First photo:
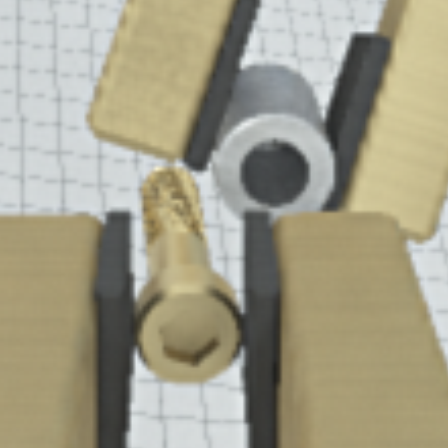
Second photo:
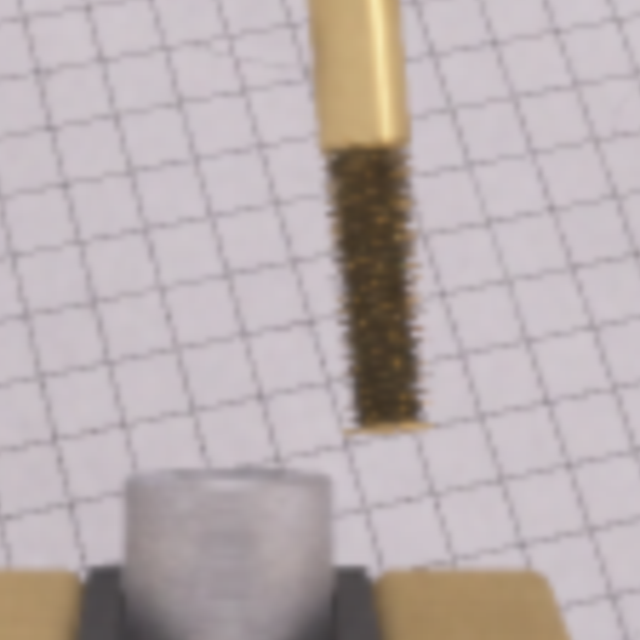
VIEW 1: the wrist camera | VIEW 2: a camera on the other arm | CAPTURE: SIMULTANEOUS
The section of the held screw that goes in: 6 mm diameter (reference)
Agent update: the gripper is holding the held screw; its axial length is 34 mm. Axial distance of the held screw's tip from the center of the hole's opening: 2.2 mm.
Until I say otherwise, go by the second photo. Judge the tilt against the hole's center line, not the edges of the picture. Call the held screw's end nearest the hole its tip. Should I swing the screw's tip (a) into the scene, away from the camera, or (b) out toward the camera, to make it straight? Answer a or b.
a
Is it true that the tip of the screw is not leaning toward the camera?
No
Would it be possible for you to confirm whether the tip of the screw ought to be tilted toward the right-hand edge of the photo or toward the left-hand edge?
It ought to be tilted toward the left-hand edge.
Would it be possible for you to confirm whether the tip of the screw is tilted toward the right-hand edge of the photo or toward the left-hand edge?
It is tilted toward the right-hand edge.
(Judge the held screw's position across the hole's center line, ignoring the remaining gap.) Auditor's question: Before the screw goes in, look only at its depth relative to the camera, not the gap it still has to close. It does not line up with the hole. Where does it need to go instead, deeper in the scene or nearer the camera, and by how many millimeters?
Nearer the camera, 5 mm
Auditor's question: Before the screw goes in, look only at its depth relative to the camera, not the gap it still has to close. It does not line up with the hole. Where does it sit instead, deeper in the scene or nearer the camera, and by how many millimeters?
Deeper in the scene, 5 mm
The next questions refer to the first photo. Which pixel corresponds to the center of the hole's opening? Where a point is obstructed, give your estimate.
(274, 173)
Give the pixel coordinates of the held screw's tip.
(169, 191)
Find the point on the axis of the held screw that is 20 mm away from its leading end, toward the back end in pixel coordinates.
(180, 270)
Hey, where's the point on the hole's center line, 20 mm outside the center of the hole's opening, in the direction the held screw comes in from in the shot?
(284, 235)
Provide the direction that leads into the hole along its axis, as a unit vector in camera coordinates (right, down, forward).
[-0.03, -0.16, 0.99]
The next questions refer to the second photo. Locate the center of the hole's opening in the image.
(228, 473)
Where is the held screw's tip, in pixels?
(388, 432)
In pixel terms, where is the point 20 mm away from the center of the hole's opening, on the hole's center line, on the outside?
(228, 135)
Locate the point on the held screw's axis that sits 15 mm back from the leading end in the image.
(368, 187)
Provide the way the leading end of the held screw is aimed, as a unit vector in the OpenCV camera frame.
[0.08, 0.99, -0.10]
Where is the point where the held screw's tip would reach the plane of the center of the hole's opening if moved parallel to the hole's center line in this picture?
(389, 469)
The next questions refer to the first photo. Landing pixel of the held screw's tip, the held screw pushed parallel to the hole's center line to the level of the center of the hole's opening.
(169, 185)
